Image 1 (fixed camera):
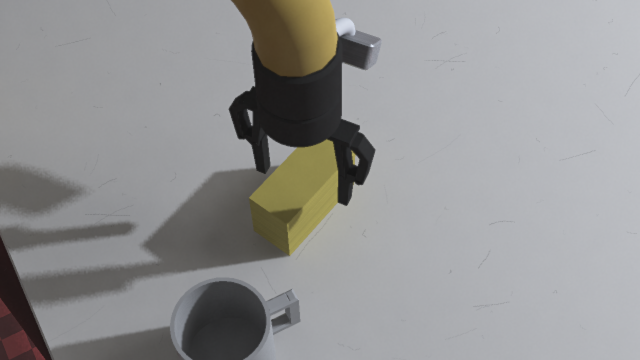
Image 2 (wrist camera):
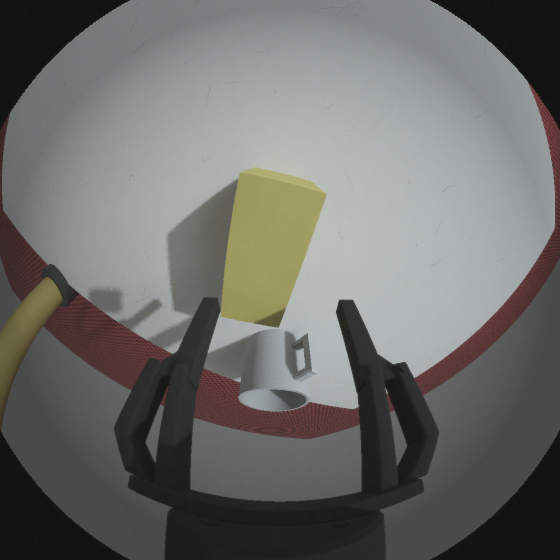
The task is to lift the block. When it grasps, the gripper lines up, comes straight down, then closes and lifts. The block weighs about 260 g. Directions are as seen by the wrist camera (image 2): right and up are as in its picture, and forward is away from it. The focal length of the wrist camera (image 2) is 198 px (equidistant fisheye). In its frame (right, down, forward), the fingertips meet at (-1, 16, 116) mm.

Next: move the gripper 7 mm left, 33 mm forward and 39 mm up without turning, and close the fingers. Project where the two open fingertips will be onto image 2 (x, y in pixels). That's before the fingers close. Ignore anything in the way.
(224, 249) and (316, 250)

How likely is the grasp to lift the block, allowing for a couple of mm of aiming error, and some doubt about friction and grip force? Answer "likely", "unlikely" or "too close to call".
likely

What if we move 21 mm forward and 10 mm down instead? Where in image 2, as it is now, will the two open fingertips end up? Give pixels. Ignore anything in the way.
(228, 315) and (328, 316)

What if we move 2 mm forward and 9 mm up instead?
(219, 289) and (336, 291)
